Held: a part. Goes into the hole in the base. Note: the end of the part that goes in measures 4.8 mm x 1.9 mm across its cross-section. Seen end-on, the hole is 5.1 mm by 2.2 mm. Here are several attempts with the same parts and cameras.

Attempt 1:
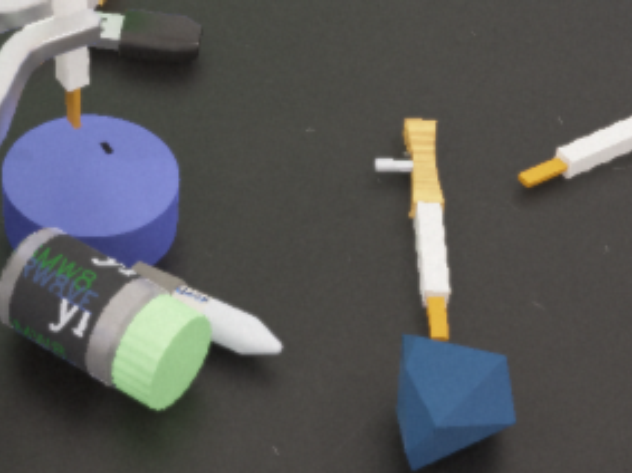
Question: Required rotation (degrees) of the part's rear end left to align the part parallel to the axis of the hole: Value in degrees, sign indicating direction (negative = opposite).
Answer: -1

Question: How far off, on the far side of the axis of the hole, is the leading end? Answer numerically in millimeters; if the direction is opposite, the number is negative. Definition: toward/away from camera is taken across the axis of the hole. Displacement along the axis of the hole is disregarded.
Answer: -4.6

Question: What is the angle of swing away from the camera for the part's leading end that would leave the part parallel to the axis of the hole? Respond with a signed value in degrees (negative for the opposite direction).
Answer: -1

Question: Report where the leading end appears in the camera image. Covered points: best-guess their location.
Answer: (74, 123)

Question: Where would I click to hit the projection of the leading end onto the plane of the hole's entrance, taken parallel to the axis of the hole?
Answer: (74, 158)

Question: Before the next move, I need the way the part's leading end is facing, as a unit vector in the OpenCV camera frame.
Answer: [-0.04, 0.58, 0.82]

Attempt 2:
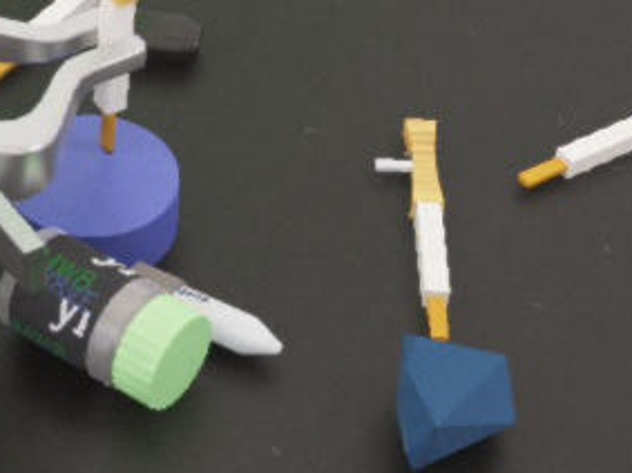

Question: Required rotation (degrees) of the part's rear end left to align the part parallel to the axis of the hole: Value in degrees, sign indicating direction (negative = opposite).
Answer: 3

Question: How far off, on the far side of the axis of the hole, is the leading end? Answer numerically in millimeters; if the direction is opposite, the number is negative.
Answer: 0.1

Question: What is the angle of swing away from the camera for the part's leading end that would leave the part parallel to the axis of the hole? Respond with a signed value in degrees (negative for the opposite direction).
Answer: 2

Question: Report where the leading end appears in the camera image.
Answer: (106, 147)

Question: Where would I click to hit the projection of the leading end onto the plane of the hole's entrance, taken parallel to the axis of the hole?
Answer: (106, 147)

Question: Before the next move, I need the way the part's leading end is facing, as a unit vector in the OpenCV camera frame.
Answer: [-0.11, 0.61, 0.79]

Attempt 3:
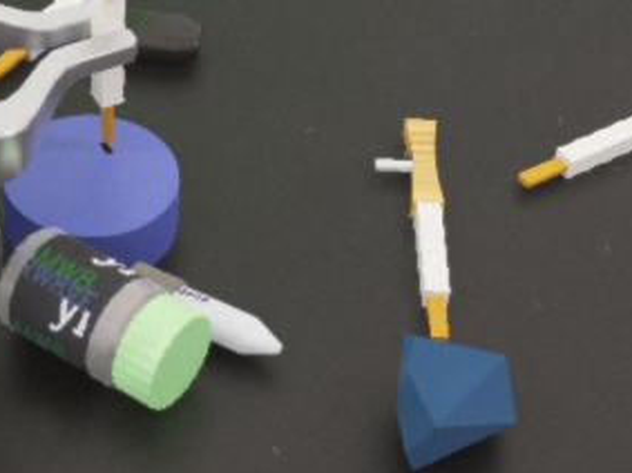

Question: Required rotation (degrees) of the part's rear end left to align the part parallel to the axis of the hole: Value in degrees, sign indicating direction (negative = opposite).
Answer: 0

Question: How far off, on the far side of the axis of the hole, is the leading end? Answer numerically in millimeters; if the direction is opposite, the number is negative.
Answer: 0.0

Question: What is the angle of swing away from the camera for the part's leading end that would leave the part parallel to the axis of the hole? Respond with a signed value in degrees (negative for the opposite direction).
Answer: 0

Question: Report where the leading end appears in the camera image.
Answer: (106, 139)

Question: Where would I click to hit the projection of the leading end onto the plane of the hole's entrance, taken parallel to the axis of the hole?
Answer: (106, 147)

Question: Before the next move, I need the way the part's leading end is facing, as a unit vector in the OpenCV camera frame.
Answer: [-0.06, 0.59, 0.81]

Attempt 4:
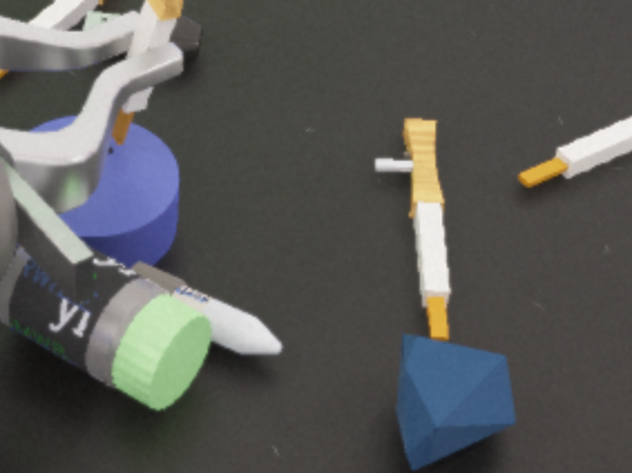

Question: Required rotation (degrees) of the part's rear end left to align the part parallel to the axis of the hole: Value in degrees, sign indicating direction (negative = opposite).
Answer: 13

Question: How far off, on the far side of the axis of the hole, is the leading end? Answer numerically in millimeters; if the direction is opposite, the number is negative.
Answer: 1.3

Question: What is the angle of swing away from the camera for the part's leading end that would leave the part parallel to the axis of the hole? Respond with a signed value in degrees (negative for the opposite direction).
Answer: -5

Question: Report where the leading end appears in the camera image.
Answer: (116, 139)

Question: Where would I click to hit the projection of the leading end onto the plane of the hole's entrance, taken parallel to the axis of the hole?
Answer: (116, 145)

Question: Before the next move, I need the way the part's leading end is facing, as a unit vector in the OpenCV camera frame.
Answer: [-0.28, 0.49, 0.82]

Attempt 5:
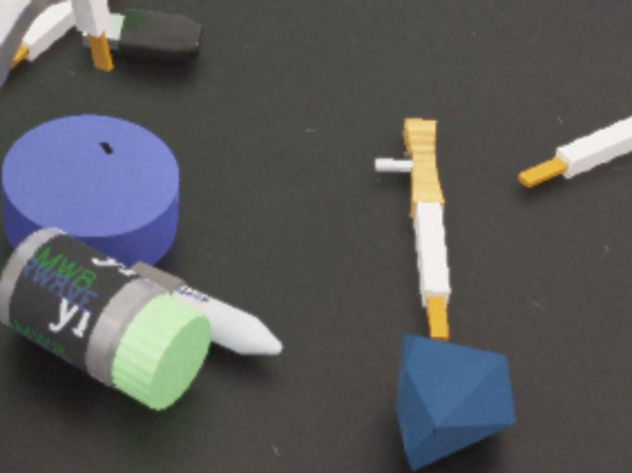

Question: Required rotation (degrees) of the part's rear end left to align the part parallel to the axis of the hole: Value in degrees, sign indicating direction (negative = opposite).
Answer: -10

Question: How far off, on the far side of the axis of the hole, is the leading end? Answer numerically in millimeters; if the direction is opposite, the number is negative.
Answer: 2.8

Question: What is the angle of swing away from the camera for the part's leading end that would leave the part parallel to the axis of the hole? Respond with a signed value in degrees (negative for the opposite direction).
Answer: -6

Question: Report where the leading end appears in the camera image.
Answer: (104, 67)

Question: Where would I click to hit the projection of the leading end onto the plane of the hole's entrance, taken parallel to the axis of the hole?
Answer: (103, 141)

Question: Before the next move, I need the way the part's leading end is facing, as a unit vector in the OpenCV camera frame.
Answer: [0.11, 0.50, 0.86]

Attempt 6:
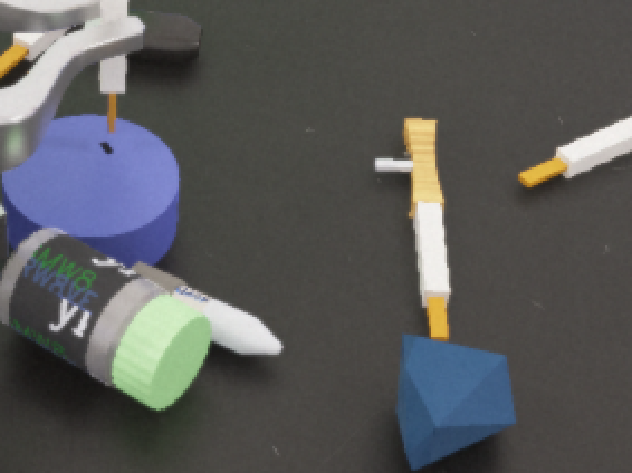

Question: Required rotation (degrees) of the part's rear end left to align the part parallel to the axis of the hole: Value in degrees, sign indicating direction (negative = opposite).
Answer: 1

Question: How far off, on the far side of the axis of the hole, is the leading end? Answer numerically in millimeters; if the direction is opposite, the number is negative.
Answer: 0.6

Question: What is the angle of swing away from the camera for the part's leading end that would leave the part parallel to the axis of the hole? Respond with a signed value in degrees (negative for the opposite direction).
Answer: 0

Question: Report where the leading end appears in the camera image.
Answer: (111, 127)

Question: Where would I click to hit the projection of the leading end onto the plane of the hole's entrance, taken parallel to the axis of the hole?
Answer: (111, 146)

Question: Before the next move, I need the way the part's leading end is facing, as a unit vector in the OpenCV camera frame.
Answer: [-0.07, 0.59, 0.80]

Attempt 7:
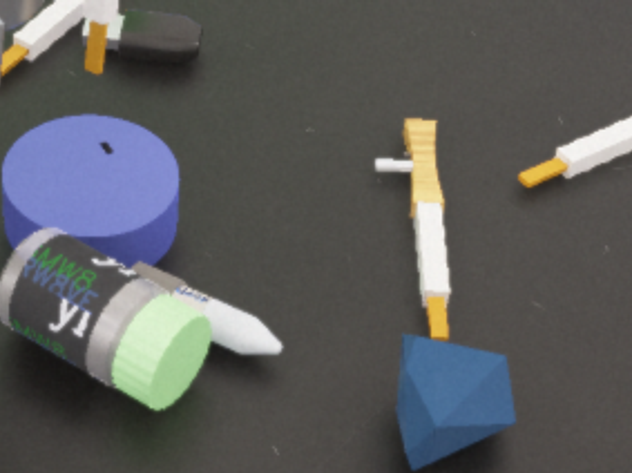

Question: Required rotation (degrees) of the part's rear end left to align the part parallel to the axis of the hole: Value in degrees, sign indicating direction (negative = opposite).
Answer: 6

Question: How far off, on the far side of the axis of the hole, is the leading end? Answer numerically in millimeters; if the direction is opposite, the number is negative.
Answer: -0.2

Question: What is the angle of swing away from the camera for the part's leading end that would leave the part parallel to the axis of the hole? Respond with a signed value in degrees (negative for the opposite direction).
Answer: 16

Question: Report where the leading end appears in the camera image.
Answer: (93, 70)

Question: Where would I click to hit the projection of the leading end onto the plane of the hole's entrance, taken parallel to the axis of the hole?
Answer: (92, 148)

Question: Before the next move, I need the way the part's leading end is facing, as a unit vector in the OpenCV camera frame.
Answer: [-0.16, 0.78, 0.61]

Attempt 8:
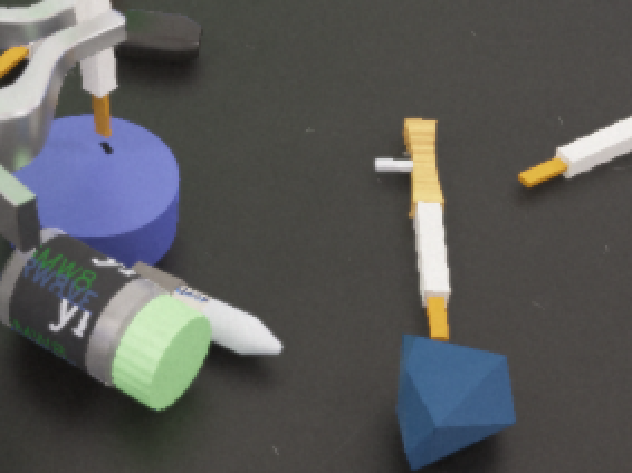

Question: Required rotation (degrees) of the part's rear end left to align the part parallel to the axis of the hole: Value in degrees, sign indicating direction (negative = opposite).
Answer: -4

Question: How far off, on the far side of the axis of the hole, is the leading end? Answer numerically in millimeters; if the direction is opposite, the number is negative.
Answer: -0.4

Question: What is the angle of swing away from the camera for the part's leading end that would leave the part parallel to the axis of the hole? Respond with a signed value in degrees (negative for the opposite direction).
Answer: 6

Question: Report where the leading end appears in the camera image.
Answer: (103, 134)

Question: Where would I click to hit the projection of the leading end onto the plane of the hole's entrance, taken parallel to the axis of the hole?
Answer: (103, 148)

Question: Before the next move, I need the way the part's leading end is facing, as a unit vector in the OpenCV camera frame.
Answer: [0.02, 0.66, 0.75]
